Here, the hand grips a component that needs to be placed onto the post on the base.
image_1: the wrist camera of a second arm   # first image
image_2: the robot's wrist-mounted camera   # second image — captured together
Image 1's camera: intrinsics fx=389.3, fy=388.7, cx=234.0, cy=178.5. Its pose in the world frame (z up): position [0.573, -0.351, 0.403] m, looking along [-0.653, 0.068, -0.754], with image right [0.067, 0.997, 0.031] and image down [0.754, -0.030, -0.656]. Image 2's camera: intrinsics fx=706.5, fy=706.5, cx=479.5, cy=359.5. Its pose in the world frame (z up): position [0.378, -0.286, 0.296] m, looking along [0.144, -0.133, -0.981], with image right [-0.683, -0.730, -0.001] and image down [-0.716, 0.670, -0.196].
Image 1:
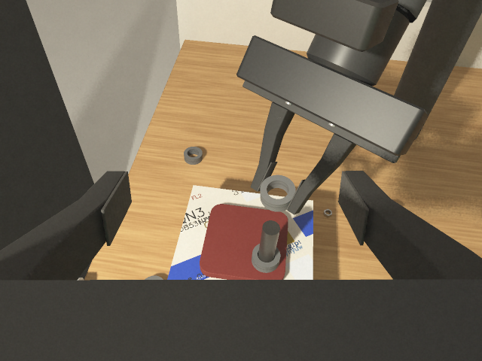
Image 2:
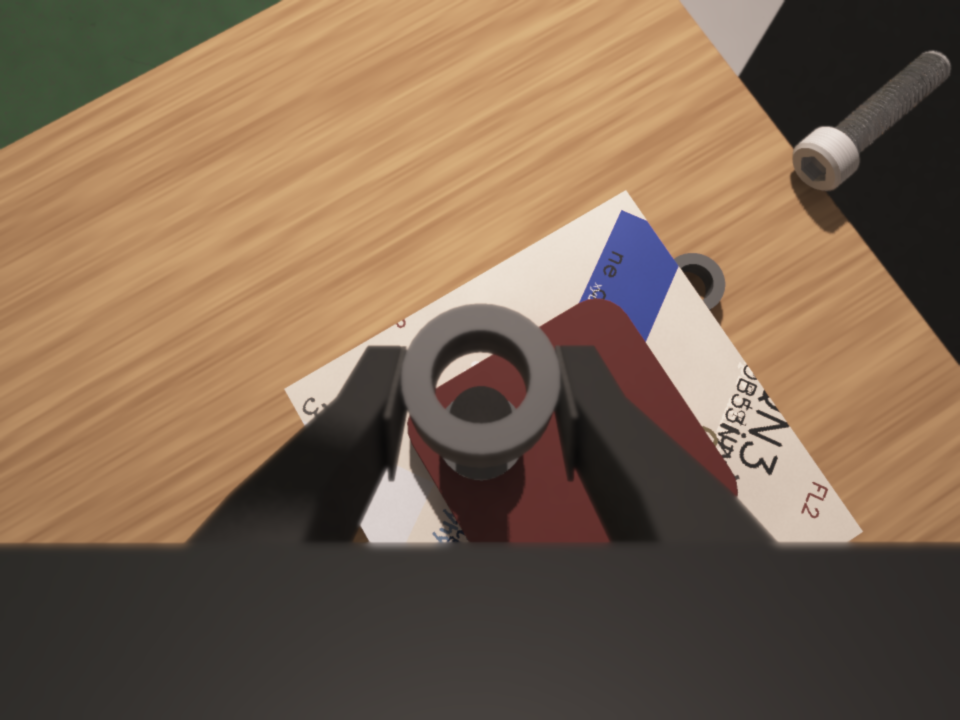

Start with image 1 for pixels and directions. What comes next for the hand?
Swing the component's top 4.1° right and 8.1° away from the camera, pivoting on its leading end. Move the component 0.7 mm towards the camera. Then push it straight on.
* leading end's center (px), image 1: (277, 197)
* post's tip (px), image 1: (271, 227)
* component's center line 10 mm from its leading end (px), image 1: (277, 190)
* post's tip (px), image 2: (480, 417)
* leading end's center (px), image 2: (480, 395)
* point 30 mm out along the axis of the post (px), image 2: (480, 399)
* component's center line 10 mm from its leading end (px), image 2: (480, 377)
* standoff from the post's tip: 40.9 mm
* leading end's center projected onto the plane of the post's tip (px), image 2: (480, 420)
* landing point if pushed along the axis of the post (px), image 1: (271, 227)
